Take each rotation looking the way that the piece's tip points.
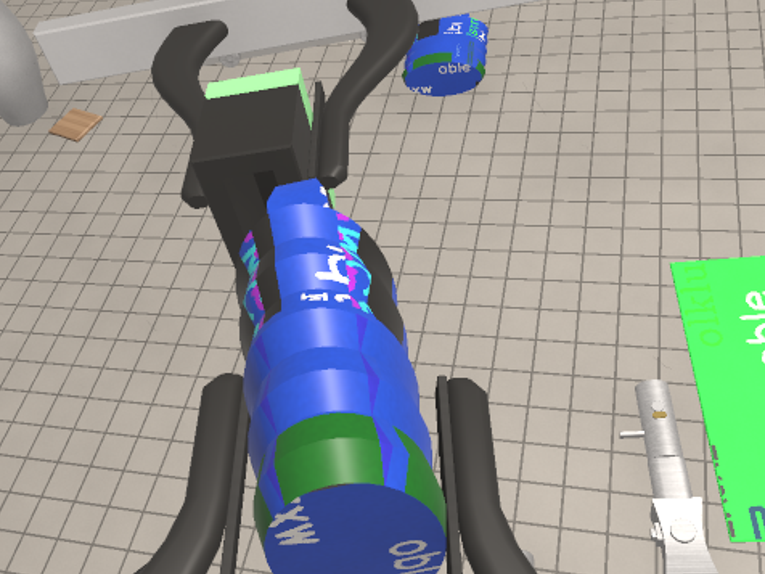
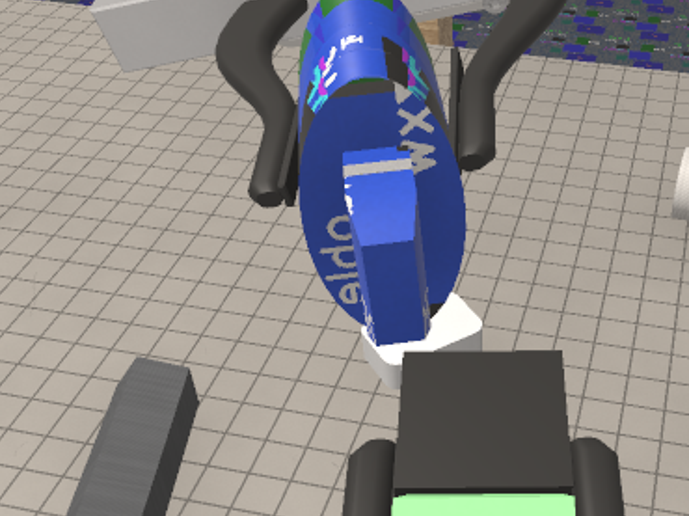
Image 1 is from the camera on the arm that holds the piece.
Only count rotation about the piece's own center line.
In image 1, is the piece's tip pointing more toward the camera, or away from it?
Away
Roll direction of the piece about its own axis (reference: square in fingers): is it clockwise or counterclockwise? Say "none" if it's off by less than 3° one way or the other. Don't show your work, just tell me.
Counterclockwise
